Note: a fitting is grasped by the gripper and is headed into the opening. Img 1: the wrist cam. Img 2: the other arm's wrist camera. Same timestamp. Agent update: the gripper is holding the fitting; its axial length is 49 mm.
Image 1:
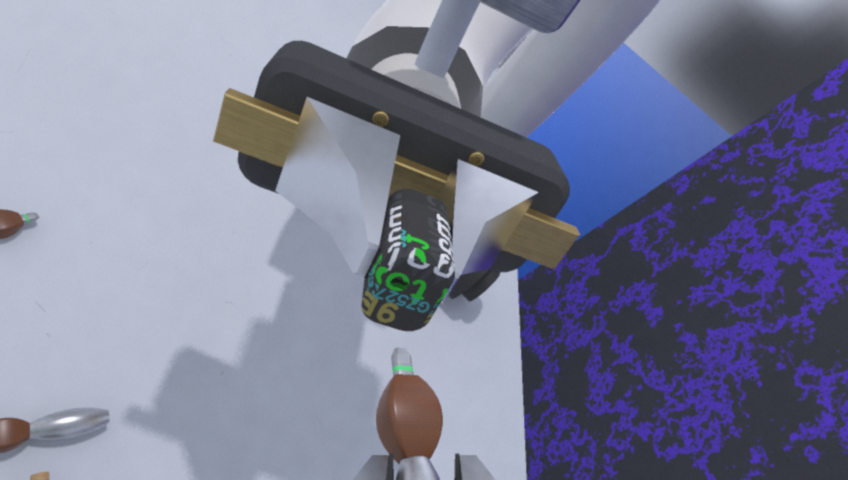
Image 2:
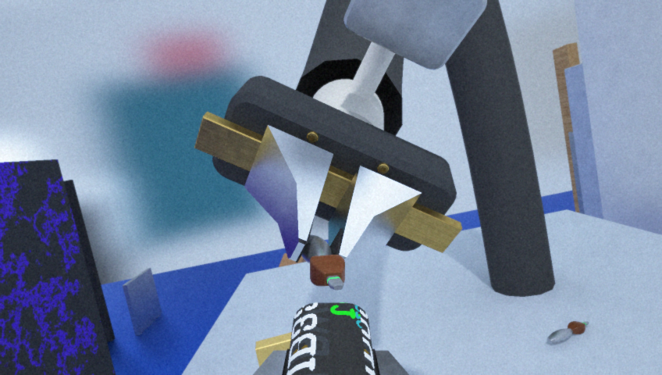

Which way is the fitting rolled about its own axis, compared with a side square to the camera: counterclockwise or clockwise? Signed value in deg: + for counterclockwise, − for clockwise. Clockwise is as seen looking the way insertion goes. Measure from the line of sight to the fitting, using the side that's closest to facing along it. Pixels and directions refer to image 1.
-26
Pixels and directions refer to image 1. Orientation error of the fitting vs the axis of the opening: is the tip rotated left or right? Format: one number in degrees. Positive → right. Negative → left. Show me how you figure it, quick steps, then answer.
Tip at (400, 349)
20 mm back along its center line: (412, 444)
If it were straight, that would be at (398, 430)
The difference has a component of 15.1 px right
At about 5.47 px/mm, that's 15.1 / 5.47 = 2.8 mm
Its back end leans asin(2.8 / 20) = 8° that way, so its tip points left
So: -8
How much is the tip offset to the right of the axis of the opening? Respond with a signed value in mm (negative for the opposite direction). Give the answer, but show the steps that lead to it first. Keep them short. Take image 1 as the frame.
Tip at (400, 349), opening at (399, 284)
Gap along the axis ≈ 20.2 mm
Pushed straight in, it lands at (401, 289)
Its miss has a component of 1.7 px right
Scale that way ≈ 4.14 px/mm
Offset = 1.7 / 4.14 = 0.4 mm
So: 0.4
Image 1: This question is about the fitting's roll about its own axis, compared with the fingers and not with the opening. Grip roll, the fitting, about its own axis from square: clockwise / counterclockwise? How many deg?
Clockwise, 24 deg
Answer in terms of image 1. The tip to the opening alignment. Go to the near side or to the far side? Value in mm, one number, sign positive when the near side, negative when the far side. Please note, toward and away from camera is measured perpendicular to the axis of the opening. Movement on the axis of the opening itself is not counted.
1.5
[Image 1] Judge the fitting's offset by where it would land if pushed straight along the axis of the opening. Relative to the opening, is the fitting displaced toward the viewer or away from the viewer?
Away from the viewer
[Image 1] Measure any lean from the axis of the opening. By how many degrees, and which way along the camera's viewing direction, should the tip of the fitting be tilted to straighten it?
16° away from the camera
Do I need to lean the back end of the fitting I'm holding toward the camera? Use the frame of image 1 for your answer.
Yes.
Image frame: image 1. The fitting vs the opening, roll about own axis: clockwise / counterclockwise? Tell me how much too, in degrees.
Counterclockwise, 1 deg
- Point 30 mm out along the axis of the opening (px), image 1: (397, 380)
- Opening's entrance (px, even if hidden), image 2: (343, 331)
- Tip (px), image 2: (338, 287)
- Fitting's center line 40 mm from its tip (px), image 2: (313, 246)
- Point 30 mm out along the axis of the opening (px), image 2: (340, 266)
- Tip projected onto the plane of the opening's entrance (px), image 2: (339, 335)
